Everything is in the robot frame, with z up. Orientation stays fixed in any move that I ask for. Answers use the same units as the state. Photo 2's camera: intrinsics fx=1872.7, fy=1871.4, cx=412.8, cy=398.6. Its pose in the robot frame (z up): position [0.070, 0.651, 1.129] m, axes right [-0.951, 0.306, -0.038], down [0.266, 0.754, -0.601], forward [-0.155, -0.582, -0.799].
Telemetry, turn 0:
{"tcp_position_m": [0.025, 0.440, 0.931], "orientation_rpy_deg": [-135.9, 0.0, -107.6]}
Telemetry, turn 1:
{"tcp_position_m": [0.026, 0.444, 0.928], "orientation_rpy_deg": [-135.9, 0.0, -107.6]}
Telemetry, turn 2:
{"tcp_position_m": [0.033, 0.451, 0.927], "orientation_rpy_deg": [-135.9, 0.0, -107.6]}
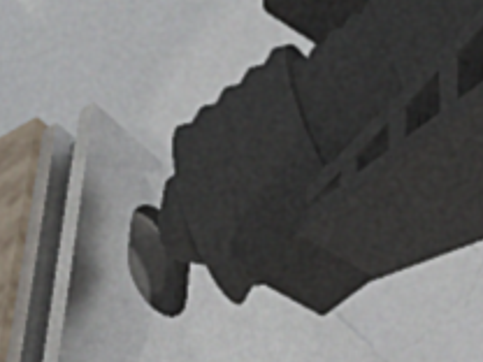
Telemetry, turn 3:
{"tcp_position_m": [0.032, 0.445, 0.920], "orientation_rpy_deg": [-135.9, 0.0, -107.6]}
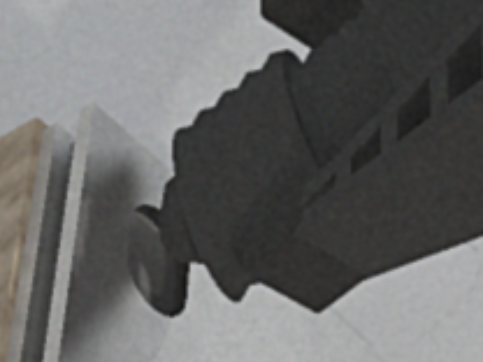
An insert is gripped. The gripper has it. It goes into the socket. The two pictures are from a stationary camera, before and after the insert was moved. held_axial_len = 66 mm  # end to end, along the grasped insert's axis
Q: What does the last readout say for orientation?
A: [-135.9, 0.0, -107.6]
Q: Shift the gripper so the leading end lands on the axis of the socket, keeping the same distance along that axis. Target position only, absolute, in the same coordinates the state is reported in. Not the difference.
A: [0.031, 0.446, 0.919]
